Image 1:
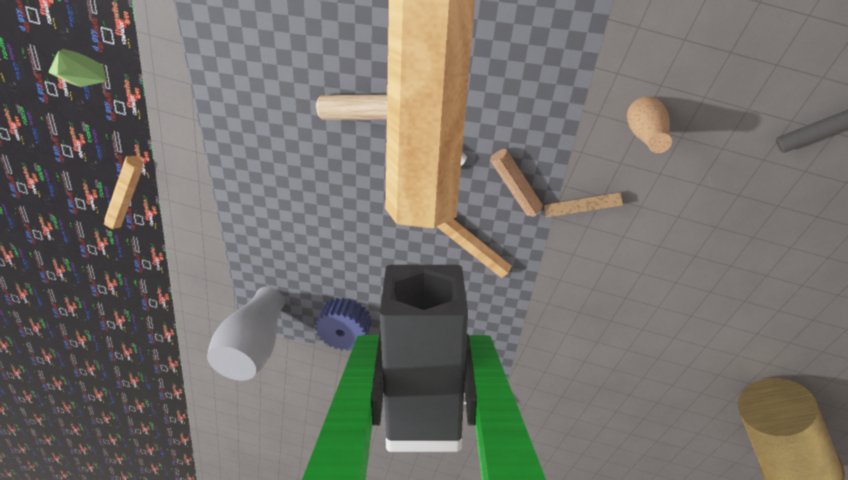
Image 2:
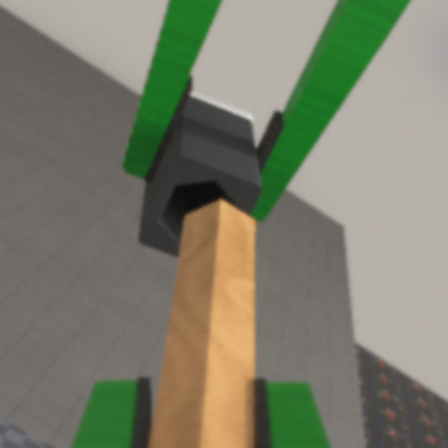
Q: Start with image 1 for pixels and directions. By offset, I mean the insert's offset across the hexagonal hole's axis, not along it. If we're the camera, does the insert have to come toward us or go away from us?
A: away from us
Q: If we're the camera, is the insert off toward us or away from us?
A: toward us
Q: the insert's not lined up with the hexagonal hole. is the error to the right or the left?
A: to the left
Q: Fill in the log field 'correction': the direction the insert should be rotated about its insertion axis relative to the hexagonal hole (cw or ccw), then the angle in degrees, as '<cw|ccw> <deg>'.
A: cw 21
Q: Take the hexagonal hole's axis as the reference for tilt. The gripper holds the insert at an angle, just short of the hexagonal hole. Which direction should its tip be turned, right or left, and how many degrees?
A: Right, 3 degrees
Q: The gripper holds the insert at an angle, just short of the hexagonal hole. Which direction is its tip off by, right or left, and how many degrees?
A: Left, 3 degrees
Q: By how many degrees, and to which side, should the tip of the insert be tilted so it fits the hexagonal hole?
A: 3° to the right
